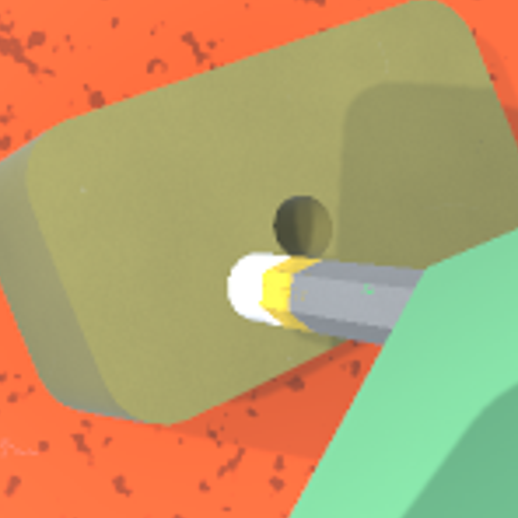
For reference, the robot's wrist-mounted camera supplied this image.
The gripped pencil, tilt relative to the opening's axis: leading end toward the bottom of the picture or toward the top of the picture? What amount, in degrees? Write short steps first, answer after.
Leading end at (255, 286)
30 mm back along its center line: (360, 302)
If it were straight, that would be at (341, 274)
The difference has a component of 31.3 px toward the bottom of the picture
At about 7.13 px/mm, that's 31.3 / 7.13 = 4.4 mm
Its rear end leans asin(4.4 / 30) = 8° that way, so its leading end points toward the top of the picture
Answer: up, 8 degrees

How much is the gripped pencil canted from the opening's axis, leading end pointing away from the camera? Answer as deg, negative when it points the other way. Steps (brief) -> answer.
Leading end at (255, 286)
30 mm back along its center line: (360, 302)
If it were straight, that would be at (341, 274)
The difference has a component of 14.4 px further from the camera
At about 6.33 px/mm, that's 14.4 / 6.33 = 2.3 mm
Its rear end leans asin(2.3 / 30) = 4° that way, so its leading end points nearer to the camera
Answer: -4

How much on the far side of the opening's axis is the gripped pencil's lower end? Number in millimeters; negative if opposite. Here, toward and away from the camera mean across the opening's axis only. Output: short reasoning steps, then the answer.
Leading end at (255, 286), opening at (303, 227)
Gap along the axis ≈ 10.7 mm
Pushed straight in, it lands at (229, 289)
Its miss has a component of 84.4 px nearer to the camera
Scale that way ≈ 5.3 px/mm
Offset = 84.4 / 5.3 = 15.9 mm
Answer: -15.9
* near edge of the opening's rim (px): (274, 232)
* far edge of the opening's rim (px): (332, 222)
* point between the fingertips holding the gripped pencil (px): (515, 300)
